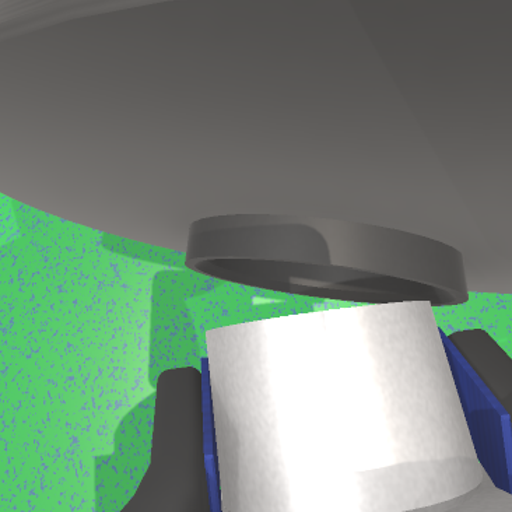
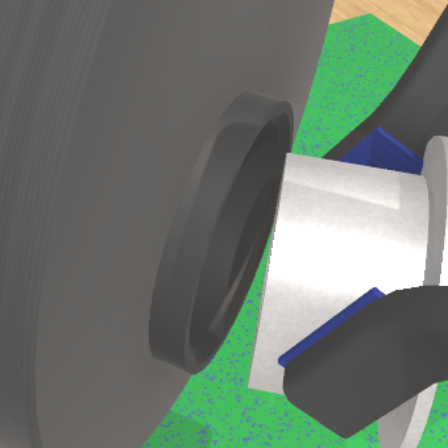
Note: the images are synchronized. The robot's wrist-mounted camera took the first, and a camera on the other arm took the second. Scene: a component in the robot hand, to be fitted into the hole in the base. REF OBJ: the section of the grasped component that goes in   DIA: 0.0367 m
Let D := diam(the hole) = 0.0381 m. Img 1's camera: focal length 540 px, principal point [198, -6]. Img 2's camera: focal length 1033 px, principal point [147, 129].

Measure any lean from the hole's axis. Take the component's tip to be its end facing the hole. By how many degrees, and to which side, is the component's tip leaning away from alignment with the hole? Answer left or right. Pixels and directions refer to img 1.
14 degrees, left

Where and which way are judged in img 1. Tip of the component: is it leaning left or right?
Left.

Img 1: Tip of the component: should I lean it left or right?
Right.

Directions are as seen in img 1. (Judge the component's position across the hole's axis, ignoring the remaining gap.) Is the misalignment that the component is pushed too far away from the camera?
Yes

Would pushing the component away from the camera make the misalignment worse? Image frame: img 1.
Yes

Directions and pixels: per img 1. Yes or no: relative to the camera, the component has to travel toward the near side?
Yes
